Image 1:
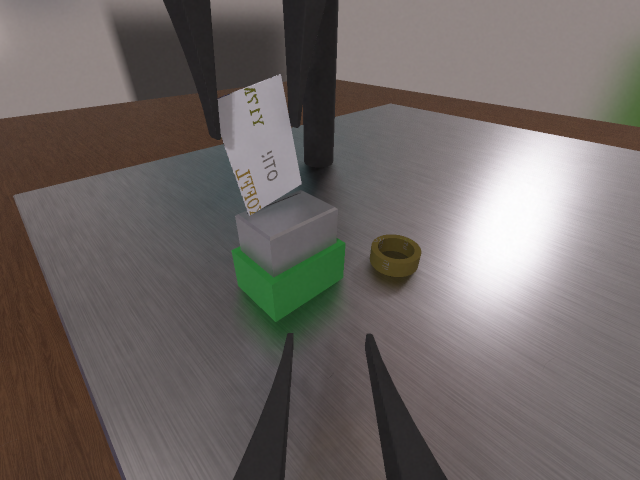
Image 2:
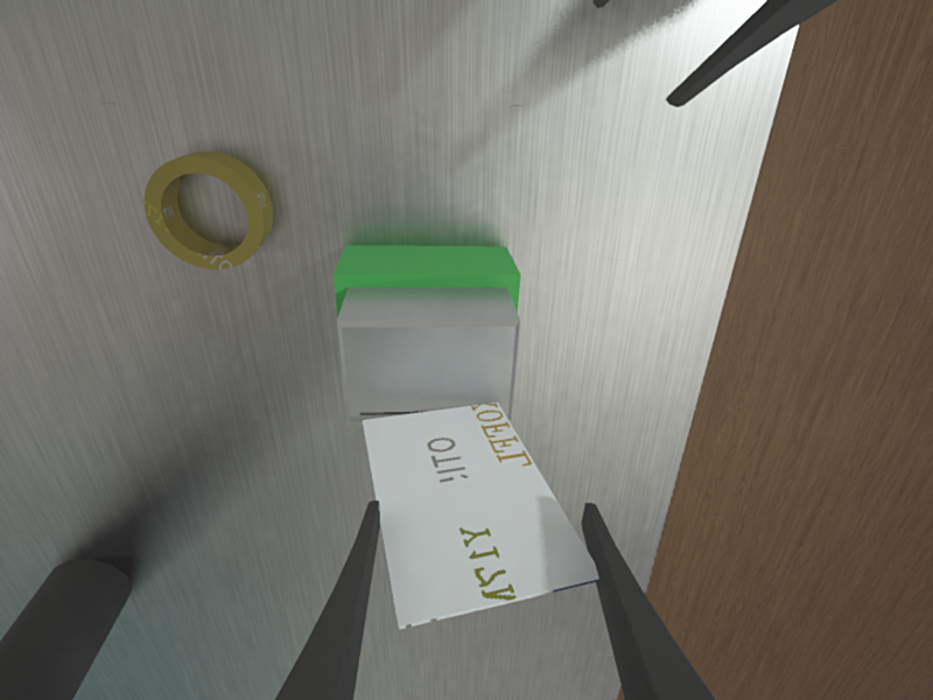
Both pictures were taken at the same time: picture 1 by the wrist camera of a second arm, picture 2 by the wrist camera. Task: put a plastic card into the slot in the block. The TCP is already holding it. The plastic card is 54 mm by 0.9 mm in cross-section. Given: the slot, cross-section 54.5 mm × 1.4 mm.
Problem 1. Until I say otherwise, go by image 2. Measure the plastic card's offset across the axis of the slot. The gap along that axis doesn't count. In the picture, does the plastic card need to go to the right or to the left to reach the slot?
It needs to go to the left.

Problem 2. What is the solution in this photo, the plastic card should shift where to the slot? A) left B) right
A

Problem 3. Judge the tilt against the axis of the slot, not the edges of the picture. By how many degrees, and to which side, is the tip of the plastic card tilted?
11° to the left

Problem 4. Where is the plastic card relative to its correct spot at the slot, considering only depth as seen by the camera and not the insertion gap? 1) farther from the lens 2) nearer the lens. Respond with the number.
2

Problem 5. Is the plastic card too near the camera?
Yes

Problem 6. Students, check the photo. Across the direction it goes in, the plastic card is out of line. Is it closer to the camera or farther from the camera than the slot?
Closer
